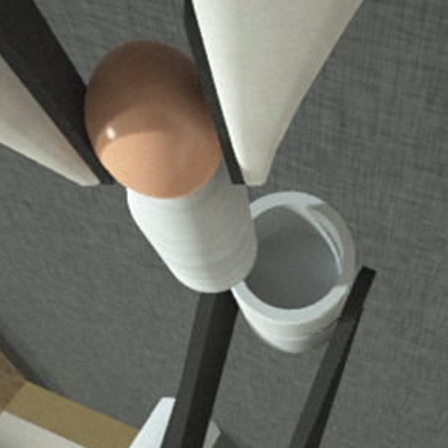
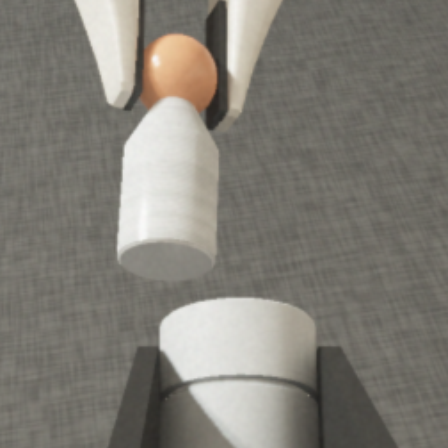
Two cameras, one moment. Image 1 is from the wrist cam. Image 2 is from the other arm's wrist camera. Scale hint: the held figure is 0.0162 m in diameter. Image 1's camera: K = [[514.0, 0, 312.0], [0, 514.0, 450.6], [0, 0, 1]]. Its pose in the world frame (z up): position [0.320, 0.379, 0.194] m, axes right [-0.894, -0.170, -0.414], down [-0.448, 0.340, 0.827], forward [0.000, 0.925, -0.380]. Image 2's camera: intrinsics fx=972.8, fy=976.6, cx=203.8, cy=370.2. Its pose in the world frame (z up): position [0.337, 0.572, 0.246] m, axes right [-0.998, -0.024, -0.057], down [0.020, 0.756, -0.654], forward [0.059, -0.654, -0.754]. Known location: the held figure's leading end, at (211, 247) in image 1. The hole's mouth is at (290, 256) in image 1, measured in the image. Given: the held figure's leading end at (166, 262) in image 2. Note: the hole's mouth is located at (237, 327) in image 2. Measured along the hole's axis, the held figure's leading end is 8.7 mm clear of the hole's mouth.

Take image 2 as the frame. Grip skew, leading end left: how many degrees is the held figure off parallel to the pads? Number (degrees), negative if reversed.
2
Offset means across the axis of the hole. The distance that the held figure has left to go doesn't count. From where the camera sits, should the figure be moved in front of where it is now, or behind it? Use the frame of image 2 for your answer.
behind
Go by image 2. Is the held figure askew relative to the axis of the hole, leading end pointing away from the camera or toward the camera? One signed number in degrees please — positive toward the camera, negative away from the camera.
0
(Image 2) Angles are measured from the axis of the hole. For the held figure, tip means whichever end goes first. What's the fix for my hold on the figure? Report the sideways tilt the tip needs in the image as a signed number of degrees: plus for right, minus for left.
2°
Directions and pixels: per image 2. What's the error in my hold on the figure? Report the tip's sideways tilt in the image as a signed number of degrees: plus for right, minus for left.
-2°
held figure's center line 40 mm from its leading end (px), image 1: (144, 96)
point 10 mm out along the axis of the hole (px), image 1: (287, 235)
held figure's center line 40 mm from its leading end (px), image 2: (177, 55)
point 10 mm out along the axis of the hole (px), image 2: (236, 272)
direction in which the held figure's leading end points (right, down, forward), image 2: [-0.04, 0.95, -0.31]
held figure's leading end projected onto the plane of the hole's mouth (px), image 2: (165, 311)
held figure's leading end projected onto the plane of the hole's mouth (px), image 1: (220, 265)
